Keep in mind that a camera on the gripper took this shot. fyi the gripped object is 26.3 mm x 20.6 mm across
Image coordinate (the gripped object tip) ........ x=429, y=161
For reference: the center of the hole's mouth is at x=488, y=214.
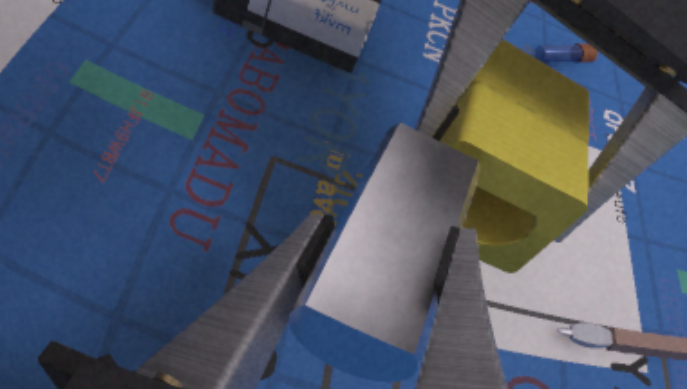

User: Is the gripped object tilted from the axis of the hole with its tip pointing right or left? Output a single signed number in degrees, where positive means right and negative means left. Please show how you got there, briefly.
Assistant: Tip at x=429, y=161
50 mm back along its center line: x=362, y=320
If it were straight, that would be at x=380, y=330
The difference has a component of 19.6 px left
At about 5.06 px/mm, that's 19.6 / 5.06 = 3.9 mm
Its back end leans asin(3.9 / 50) = 4° that way, so its tip points right
Answer: +4
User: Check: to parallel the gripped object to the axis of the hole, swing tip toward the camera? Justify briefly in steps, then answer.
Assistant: Tip at x=429, y=161
50 mm back along its center line: x=362, y=320
If it were straight, that would be at x=380, y=330
The difference has a component of 4.0 px toward the camera
At about 2.33 px/mm, that's 4.0 / 2.33 = 1.7 mm
Its back end leans asin(1.7 / 50) = 2° that way, so its tip points away from the camera
Answer: yes
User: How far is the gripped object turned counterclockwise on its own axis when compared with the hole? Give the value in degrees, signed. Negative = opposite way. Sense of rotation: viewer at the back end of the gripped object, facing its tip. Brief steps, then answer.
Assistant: Across its tip, its midline runs from x=383, y=138 to x=476, y=183
Matched to the hole, that would run from x=386, y=133 to x=473, y=187
So it's rolled about 8° counterclockwise
Answer: +8
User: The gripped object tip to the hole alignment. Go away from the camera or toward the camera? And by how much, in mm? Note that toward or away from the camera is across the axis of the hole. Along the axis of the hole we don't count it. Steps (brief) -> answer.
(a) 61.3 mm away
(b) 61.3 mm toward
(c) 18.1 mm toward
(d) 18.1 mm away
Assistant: Tip at x=429, y=161, hole at x=488, y=214
Gap along the axis ≈ 2.7 mm
Pushed straight in, it lands at x=432, y=153
Its miss has a component of 45.5 px toward the camera
Scale that way ≈ 2.52 px/mm
Offset = 45.5 / 2.52 = 18.1 mm
Answer: d
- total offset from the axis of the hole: 25.8 mm
